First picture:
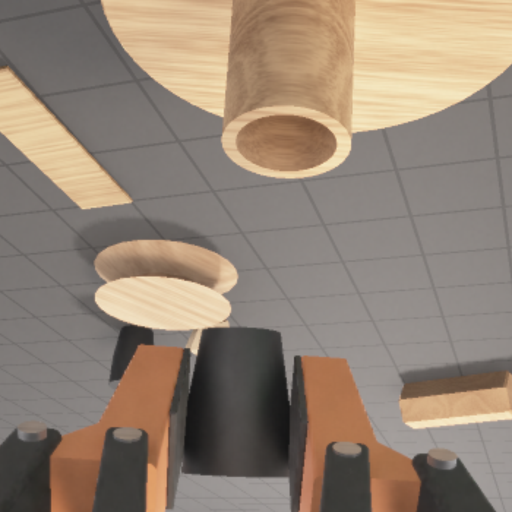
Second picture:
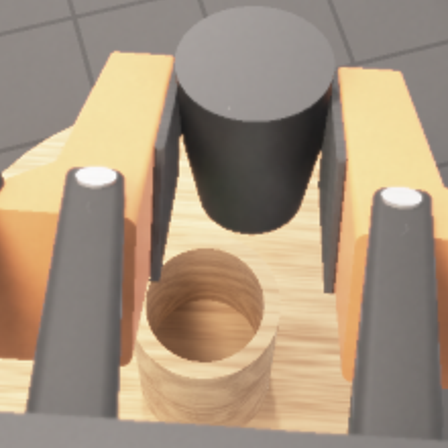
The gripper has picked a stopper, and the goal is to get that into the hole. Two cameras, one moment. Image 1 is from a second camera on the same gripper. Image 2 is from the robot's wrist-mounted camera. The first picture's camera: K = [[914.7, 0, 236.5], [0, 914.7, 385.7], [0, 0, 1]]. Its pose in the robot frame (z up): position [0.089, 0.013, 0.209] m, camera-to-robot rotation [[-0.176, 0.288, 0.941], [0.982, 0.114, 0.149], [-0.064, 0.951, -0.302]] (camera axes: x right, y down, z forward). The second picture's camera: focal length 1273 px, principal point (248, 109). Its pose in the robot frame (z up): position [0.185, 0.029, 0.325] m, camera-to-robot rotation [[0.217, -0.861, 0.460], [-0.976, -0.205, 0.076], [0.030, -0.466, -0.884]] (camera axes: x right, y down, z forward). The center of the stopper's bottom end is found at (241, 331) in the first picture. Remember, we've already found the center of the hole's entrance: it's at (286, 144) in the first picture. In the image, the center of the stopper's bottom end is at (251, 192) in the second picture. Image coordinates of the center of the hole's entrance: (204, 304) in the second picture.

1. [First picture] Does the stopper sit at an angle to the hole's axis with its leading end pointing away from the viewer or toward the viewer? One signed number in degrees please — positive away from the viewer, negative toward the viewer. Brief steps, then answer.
If it were straight, the stopper would be seen about 69° from end-on
It's seen about 83° from end-on
Its tail end leans 83 - 69 = 14° away from the viewer, so its leading end points toward the viewer
Answer: -14
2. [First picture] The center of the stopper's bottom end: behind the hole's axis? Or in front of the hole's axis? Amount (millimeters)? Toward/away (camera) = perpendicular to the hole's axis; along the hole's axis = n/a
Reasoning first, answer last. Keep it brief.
The first picture: leading end at (241, 331), hole at (286, 144)
The second picture: leading end at (251, 192), hole at (204, 304)
Let g be the gap along the axis, d the offset away from the first picture's camera, and s the offset to the right in the first picture
s ≈ -7.2 mm
In the first picture it looks 38.5 mm out along the axis: 0.84 g + 0.54 d + 0.01 s = 38.5
In the second picture it looks 17.5 mm out along the axis: 0.33 g + 0.94 d + 0.06 s = 17.5
Solving: g = 43.5 mm, d = 3.8 mm
Answer: 3.8 mm behind
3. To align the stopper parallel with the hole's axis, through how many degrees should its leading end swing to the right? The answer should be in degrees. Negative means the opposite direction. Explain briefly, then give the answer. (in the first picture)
Leading end at (241, 331)
20 mm back along its center line: (237, 427)
If it were straight, that would be at (235, 423)
The difference has a component of 2.2 px to the right
At about 4.84 px/mm, that's 2.2 / 4.84 = 0.5 mm
Its tail end leans asin(0.5 / 20) = 1° that way, so its leading end points to the left
Answer: 1
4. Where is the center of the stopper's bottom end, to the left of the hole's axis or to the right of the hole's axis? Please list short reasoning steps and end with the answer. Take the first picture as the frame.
Leading end at (241, 331), hole at (286, 144)
Gap along the axis ≈ 43.2 mm
Pushed straight in, it lands at (253, 152)
Its miss has a component of 32.2 px to the left
Scale that way ≈ 4.49 px/mm
Offset = 32.2 / 4.49 = 7.2 mm
Answer: left
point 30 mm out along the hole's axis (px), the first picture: (279, 268)
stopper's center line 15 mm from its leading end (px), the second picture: (252, 130)
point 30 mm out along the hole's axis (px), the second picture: (204, 244)
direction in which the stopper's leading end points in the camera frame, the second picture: [-0.02, 0.67, 0.74]
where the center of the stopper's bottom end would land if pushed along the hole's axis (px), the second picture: (243, 286)
